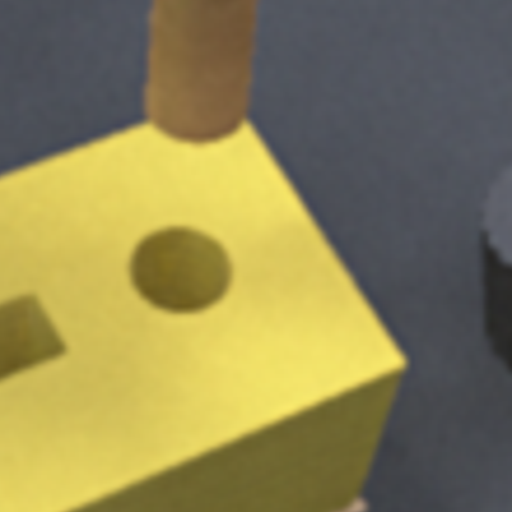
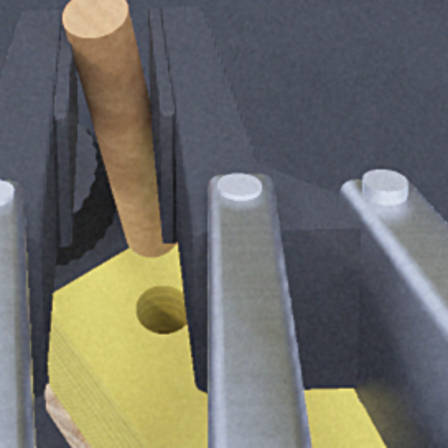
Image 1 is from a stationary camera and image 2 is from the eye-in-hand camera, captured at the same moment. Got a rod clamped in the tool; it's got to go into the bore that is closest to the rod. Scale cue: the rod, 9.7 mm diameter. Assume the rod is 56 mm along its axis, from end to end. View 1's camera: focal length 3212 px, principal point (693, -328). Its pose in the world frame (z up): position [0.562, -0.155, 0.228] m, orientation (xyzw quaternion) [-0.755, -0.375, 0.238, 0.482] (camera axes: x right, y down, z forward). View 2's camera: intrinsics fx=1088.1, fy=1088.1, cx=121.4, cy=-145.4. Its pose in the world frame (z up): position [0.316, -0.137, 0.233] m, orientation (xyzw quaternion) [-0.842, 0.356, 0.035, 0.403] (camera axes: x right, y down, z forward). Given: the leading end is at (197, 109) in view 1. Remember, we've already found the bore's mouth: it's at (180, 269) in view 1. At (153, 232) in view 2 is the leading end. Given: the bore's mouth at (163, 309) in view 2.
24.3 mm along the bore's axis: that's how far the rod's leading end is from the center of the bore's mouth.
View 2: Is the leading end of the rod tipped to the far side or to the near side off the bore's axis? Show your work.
Leading end at (153, 232)
50 mm back along its center line: (102, 41)
If it were straight, that would be at (153, 13)
The difference has a component of 23.9 px to the near side
At about 4.34 px/mm, that's 23.9 / 4.34 = 5.5 mm
Its tail end leans asin(5.5 / 50) = 6° that way, so its leading end points to the far side
Answer: far side

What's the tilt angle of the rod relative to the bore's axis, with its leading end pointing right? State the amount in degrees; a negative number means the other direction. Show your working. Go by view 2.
Leading end at (153, 232)
50 mm back along its center line: (102, 41)
If it were straight, that would be at (153, 13)
The difference has a component of 50.2 px left
At about 6.6 px/mm, that's 50.2 / 6.6 = 7.6 mm
Its tail end leans asin(7.6 / 50) = 9° that way, so its leading end points right
Answer: 9

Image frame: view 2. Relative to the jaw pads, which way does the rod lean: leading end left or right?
right

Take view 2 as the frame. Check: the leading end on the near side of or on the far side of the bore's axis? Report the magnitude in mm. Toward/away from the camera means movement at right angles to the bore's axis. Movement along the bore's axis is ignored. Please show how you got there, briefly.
View 2: leading end at (153, 232), bore at (163, 309)
View 1: leading end at (197, 109), bore at (180, 269)
Let g be the gap along the axis, d the offset away from view 2's camera, and s the offset to the right in view 2
s ≈ -1.9 mm
In view 2 it looks 12.5 mm out along the axis: 0.59 g + 0.81 d + 0.01 s = 12.5
In view 1 it looks -2.2 mm across the axis (right is positive): 1.0 d + 0.05 s = -2.2
Solving: g = 24.1 mm, d = -2.1 mm
Answer: near side, 2.1 mm
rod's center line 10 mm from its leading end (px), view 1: (202, 33)
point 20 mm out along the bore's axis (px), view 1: (209, 155)
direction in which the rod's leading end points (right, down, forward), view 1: [-0.14, 0.81, 0.57]
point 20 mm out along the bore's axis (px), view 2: (164, 239)
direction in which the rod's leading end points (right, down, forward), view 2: [0.17, 0.78, 0.60]
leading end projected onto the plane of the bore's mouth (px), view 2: (153, 319)
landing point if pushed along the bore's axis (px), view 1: (163, 250)

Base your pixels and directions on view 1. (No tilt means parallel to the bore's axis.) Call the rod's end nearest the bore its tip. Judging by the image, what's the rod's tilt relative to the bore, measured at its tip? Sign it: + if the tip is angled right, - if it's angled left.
7°

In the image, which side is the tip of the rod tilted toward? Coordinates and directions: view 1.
Right
